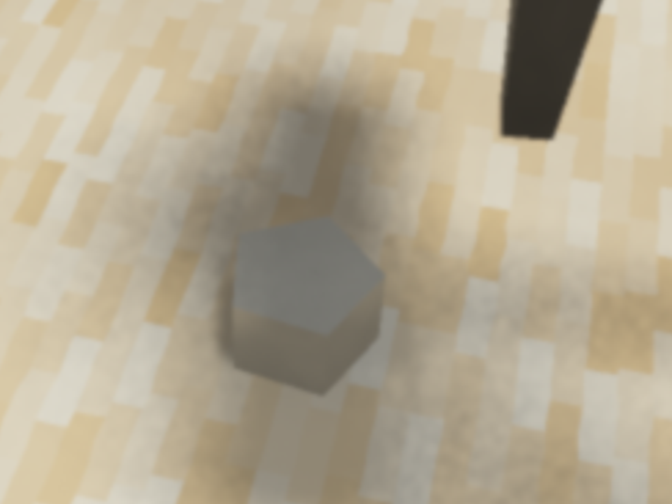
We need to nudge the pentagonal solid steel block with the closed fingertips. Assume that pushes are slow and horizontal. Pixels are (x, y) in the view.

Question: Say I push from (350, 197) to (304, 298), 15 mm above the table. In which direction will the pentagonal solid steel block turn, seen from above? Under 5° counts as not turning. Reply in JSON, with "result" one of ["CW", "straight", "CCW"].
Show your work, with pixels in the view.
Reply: In the view, it goes mostly down.
The center of mass is at (301, 304).
The push's line passes through the center of mass.
Pushing down, through the center of mass, slides it with almost no turn.
Answer: {"result": "straight"}
